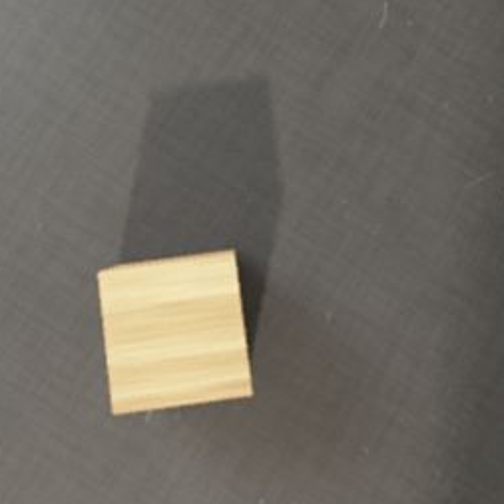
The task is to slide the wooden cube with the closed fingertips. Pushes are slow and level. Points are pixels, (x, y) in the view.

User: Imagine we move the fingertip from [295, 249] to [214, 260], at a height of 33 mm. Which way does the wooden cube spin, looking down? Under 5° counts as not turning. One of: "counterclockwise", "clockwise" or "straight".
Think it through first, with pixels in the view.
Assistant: In the view, it goes mostly left.
The center of mass is at [179, 324].
The push's line passes above the center of mass.
Pushing left, above the center of mass, turns it counterclockwise.
Answer: counterclockwise
